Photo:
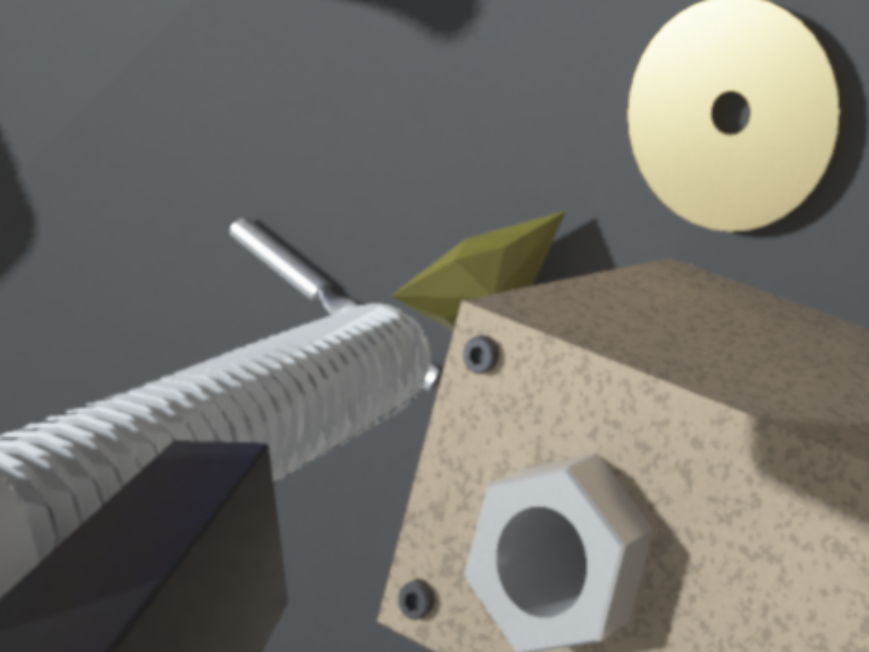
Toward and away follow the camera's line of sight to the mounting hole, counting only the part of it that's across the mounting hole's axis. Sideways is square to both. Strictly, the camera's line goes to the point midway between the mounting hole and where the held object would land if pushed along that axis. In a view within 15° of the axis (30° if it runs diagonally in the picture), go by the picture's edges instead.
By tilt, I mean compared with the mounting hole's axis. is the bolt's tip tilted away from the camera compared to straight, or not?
yes

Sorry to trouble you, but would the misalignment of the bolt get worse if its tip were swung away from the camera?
Yes

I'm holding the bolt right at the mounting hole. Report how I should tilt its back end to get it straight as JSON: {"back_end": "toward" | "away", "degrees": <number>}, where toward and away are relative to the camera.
{"back_end": "away", "degrees": 16.6}

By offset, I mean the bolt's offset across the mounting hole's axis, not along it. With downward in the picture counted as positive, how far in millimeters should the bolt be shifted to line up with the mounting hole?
+28 mm

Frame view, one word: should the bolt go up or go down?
down

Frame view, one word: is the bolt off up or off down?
up

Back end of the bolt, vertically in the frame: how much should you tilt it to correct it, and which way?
7.7°, up
